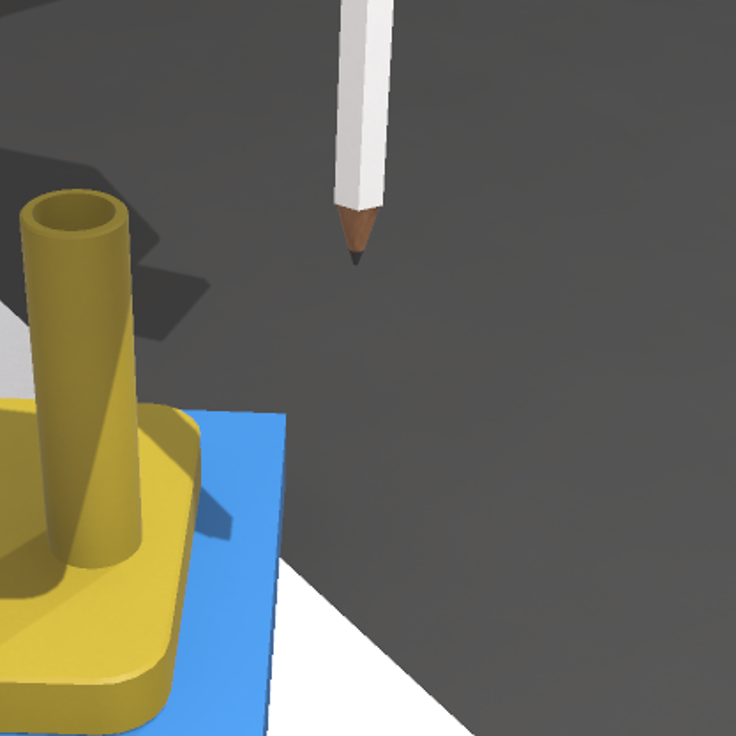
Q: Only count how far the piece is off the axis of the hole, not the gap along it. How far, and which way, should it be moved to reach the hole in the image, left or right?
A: 40.7 mm left
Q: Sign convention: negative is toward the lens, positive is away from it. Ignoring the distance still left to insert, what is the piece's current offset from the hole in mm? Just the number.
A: -16.3
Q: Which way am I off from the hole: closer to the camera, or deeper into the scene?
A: Closer to the camera.
